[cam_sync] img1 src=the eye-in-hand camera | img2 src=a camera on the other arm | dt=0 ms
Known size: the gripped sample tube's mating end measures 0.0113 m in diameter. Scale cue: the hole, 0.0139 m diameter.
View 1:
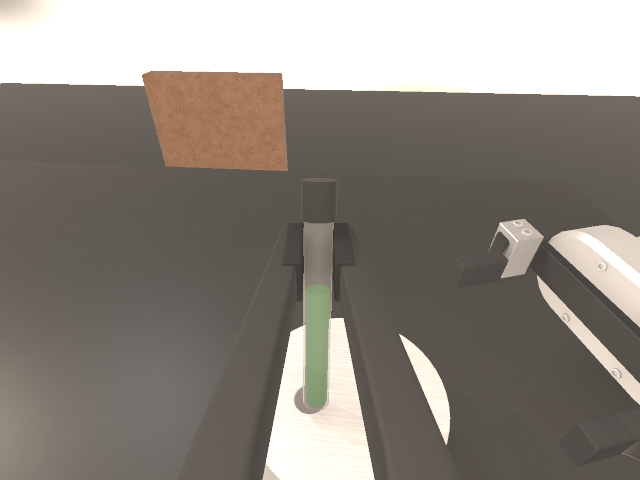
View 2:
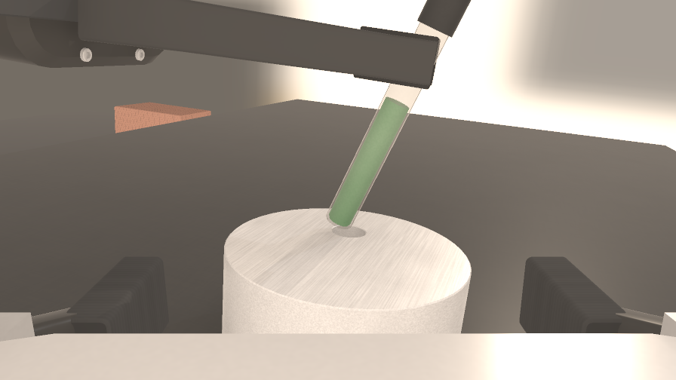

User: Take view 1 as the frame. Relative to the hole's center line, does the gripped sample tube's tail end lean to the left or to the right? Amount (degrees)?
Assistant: 2 deg right
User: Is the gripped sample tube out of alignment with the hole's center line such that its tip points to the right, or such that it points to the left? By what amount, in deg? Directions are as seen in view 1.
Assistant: 2 deg left
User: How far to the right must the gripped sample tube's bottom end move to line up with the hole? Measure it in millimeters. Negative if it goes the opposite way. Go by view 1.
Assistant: -3
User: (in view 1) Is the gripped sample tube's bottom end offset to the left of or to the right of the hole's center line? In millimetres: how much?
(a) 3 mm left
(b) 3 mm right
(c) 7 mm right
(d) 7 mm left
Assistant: b
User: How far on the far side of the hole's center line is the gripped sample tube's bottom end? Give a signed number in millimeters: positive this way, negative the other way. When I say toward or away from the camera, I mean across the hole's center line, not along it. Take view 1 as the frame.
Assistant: -4
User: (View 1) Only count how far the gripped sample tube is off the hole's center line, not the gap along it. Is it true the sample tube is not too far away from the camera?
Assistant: Yes
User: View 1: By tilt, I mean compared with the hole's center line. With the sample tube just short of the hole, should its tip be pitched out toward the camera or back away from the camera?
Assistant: Back away from the camera
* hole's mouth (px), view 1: [309, 398]
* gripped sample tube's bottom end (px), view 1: [316, 402]
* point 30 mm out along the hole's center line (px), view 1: [308, 357]
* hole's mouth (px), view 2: [348, 230]
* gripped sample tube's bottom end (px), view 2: [338, 222]
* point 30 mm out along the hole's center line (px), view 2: [355, 159]
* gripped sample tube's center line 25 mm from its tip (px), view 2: [364, 169]
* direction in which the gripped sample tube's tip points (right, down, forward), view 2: [-0.41, 0.84, 0.34]
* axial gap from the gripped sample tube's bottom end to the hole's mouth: 4 mm
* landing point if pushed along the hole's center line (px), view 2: [337, 231]
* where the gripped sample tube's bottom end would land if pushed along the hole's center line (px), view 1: [316, 407]
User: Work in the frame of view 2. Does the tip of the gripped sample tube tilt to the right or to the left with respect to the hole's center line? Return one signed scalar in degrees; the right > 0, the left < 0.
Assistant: -19
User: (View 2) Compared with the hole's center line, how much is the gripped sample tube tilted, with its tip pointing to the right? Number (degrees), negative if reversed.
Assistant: -19
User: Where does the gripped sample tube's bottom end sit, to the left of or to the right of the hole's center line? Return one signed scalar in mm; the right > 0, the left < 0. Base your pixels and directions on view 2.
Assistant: -5
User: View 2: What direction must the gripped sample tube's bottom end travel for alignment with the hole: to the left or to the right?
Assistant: right
